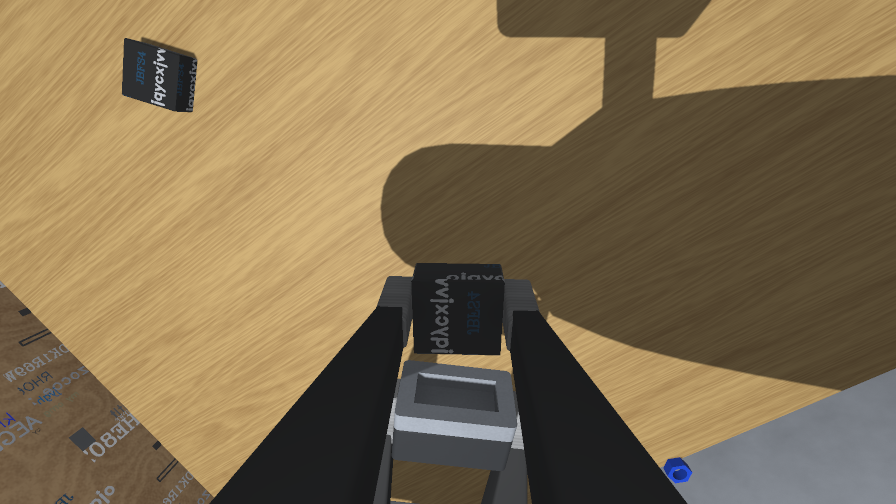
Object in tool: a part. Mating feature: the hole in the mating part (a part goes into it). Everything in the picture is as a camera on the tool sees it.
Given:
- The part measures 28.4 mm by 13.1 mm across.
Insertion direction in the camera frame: [-0.11, 0.88, 0.47]
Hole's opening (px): (456, 391)
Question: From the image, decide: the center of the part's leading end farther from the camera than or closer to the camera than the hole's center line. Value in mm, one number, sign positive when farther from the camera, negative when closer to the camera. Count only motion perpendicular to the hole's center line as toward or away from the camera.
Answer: +2
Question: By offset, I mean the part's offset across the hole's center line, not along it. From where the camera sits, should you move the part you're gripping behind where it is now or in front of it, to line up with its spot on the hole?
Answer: In front
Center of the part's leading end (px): (457, 344)
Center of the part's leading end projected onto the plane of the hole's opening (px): (450, 387)
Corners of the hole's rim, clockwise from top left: (418, 372), (496, 381), (498, 412), (413, 402)
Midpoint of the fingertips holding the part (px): (458, 291)
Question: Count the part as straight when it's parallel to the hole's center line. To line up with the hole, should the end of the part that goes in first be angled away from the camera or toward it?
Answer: away
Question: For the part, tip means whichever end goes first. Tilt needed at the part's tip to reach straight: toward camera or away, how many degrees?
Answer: Away, 5°
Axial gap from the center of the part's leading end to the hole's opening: 21 mm
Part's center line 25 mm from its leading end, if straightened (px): (466, 282)
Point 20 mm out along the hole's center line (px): (464, 349)
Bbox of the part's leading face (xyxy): [415, 333, 498, 355]
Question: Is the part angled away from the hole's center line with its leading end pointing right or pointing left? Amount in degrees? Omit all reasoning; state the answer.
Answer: Right, 7 degrees
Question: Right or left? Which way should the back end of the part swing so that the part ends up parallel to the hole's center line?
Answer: Right
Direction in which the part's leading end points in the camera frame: [0.00, 0.93, 0.38]
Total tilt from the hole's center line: 9 degrees
